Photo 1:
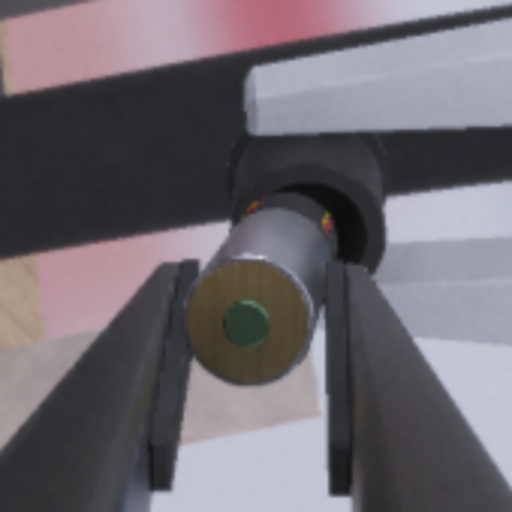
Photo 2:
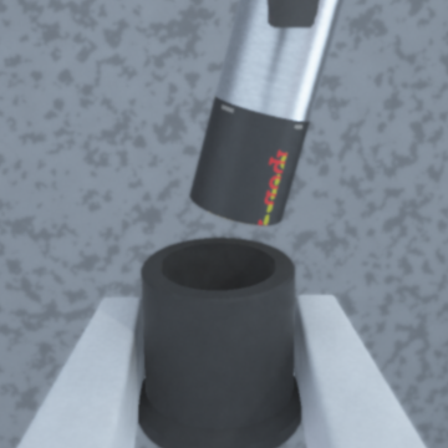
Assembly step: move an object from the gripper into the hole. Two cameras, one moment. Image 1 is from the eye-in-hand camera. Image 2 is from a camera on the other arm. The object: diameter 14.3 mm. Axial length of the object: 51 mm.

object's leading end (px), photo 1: [286, 242]
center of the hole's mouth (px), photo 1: [307, 236]
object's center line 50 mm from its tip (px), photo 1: [247, 322]
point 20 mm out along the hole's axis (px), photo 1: [307, 299]
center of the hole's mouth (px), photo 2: [218, 264]
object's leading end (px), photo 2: [235, 209]
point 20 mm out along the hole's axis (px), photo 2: [216, 133]
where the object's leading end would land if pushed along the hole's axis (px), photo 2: [235, 256]
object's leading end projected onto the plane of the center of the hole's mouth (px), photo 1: [287, 220]
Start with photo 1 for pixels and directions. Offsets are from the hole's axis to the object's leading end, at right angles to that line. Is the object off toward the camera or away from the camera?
toward the camera
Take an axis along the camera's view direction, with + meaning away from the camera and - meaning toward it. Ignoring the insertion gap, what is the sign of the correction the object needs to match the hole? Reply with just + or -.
+
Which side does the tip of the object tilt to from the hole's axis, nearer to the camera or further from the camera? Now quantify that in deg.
further, 15°
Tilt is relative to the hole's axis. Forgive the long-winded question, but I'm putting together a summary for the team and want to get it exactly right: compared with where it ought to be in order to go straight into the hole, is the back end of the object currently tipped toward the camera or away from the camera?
Toward
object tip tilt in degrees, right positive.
4
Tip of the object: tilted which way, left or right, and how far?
4° to the right
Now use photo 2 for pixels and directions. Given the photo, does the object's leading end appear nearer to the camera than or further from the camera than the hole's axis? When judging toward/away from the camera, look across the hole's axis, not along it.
further
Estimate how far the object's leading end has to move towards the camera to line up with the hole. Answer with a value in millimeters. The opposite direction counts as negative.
3
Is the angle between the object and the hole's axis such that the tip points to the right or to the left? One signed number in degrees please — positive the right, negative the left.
-15
